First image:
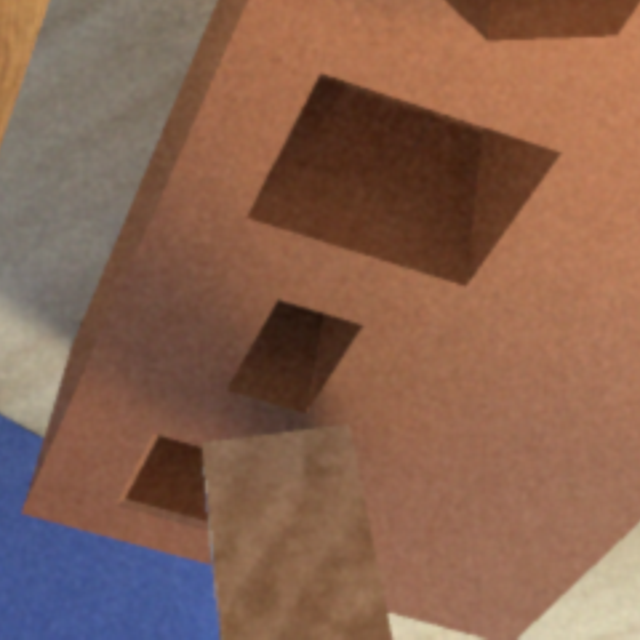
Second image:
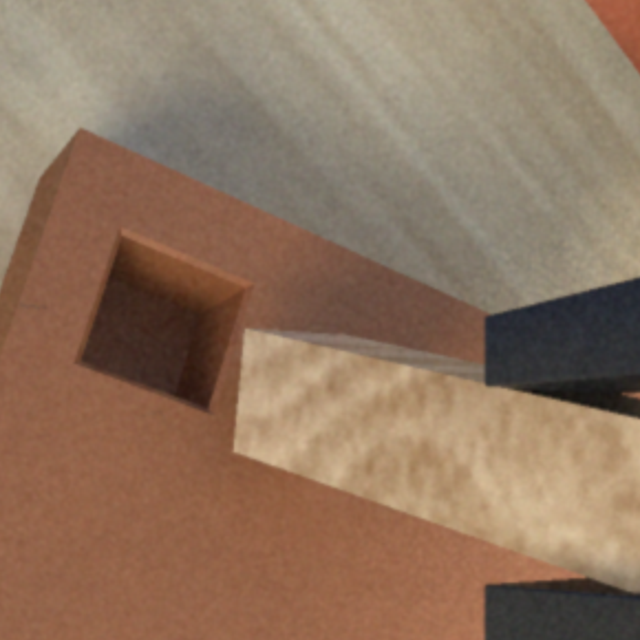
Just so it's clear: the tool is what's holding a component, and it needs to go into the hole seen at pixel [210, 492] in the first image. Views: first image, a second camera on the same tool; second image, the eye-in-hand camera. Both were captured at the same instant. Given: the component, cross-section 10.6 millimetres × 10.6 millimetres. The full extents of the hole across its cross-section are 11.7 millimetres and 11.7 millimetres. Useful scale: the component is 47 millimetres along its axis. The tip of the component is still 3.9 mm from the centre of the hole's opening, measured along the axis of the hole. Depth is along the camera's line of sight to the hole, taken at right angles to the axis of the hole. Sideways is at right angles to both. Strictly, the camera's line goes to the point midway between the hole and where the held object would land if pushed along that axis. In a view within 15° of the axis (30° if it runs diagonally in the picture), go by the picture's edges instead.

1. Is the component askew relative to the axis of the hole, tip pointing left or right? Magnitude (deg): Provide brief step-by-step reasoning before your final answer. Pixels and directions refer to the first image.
Tip at (278, 484)
10 mm back along its center line: (295, 596)
If it were straight, that would be at (254, 615)
The difference has a component of 35.6 px right
At about 14.53 px/mm, that's 35.6 / 14.53 = 2.5 mm
Its back end leans asin(2.5 / 10) = 14° that way, so its tip points left
So: Left, 14°
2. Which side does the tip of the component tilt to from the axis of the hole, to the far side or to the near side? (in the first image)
Far side
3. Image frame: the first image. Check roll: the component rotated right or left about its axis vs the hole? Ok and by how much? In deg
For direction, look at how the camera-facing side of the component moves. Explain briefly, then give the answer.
Across its tip, its midline runs from (206, 494) to (349, 474)
Matched to the hole, that would run from (208, 477) to (345, 491)
So it's rolled about 19° left
So: Left, 19°
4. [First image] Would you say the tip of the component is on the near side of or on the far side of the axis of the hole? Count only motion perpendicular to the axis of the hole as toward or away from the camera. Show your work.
The first image: tip at (278, 484), hole at (210, 492)
The second image: tip at (290, 391), hole at (167, 322)
Let g be the gap along the axis, d the offset away from the first image's camera, and s the offset to the right in the first image
s ≈ 4.9 mm
In the first image it looks -1.4 mm out along the axis: 0.89 g + 0.46 d - 0.01 s = -1.4
In the second image it looks 5.7 mm out along the axis: 0.34 g - 0.71 d - 0.61 s = 5.7
Solving: g = 3.9 mm, d = -10.4 mm
So: Near side
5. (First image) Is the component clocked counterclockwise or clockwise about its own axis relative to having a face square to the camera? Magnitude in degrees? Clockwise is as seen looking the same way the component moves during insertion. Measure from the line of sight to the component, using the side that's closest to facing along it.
Clockwise, 4°
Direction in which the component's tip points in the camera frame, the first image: [-0.19, -0.53, 0.83]
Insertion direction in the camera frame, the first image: [0.10, -0.70, 0.71]
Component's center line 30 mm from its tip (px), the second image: (525, 457)
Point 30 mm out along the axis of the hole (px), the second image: (298, 243)
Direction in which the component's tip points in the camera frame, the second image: [-0.67, -0.21, 0.72]
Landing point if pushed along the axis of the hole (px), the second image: (274, 397)
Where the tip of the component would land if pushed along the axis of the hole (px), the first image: (286, 437)
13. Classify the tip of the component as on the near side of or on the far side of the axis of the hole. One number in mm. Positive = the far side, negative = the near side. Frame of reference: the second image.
5.9
